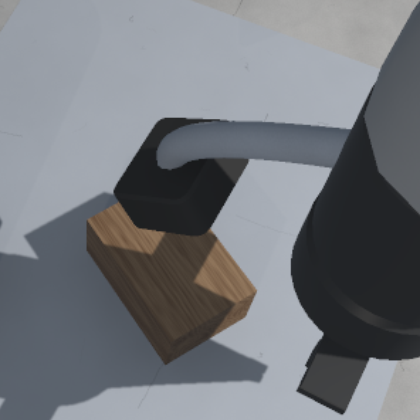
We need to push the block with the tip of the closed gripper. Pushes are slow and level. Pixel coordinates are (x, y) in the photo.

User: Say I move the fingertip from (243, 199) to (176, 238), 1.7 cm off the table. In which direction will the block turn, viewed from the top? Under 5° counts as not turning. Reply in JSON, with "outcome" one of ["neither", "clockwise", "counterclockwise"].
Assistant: {"outcome": "counterclockwise"}
